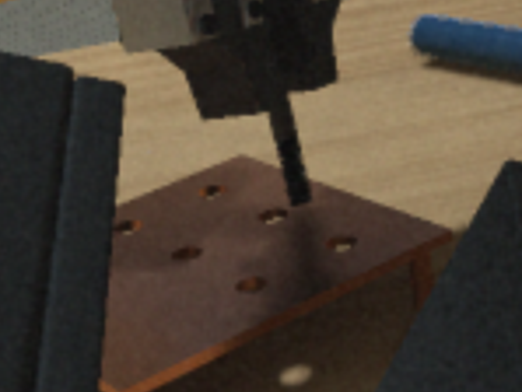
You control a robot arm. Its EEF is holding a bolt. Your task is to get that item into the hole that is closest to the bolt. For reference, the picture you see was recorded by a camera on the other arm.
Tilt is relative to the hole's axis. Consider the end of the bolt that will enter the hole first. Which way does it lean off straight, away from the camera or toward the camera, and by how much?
Toward the camera, 11°

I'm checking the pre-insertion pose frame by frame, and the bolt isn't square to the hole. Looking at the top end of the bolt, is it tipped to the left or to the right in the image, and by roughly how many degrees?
To the left, about 5°

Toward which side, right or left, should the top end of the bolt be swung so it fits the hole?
right

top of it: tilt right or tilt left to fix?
right

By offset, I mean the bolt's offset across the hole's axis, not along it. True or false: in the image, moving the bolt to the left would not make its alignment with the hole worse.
True

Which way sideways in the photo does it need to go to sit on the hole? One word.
left
